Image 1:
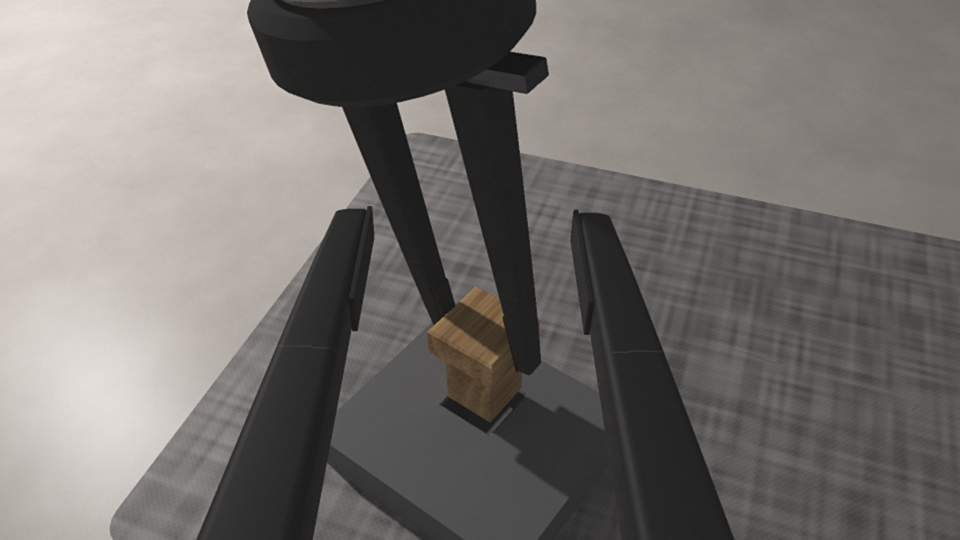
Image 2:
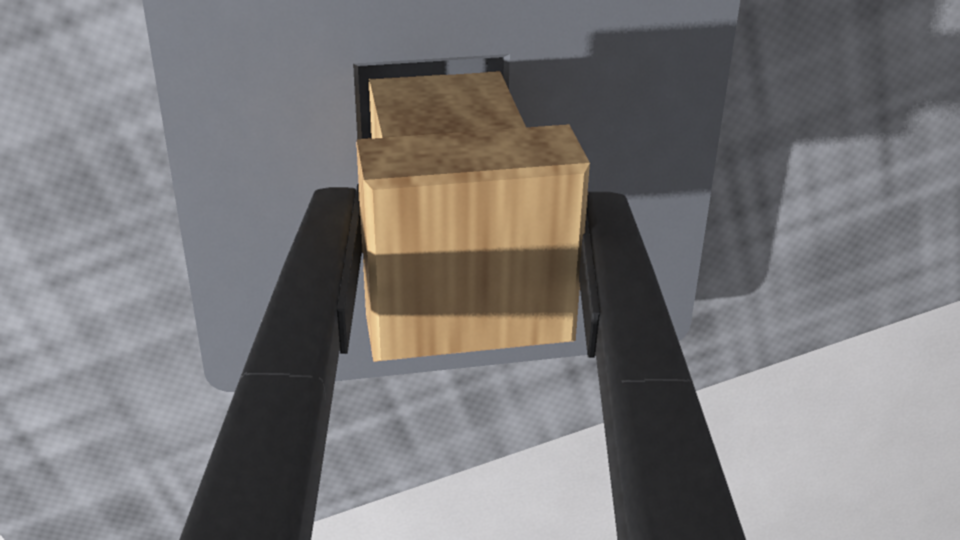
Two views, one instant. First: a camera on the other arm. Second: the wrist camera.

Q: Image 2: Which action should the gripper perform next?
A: It's lined up and straight, so push it straight in.

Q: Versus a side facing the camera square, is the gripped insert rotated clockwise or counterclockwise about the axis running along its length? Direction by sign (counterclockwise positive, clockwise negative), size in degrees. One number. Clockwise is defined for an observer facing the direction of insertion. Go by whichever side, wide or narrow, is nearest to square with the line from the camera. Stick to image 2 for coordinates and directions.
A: -15

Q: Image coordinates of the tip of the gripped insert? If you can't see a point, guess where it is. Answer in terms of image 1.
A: (484, 393)

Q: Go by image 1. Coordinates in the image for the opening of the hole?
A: (483, 399)

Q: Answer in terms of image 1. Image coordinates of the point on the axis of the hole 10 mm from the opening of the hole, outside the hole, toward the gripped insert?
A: (483, 384)

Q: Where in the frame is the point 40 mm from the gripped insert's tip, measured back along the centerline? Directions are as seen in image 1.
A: (483, 327)

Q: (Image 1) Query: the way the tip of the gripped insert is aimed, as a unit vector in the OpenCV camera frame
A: [0.01, 0.72, 0.69]

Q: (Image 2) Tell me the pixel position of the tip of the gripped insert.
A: (434, 131)

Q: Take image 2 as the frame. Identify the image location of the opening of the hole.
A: (433, 129)

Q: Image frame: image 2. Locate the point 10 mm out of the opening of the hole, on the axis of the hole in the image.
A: (441, 157)

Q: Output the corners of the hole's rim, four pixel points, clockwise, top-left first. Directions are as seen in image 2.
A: (358, 67), (505, 58), (501, 186), (365, 197)

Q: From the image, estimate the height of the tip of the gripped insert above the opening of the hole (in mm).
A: 2.6 mm

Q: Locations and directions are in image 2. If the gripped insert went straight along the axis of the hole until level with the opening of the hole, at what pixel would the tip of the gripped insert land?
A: (432, 124)

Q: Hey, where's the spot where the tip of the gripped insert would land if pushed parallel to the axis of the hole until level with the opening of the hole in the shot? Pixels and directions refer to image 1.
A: (484, 397)
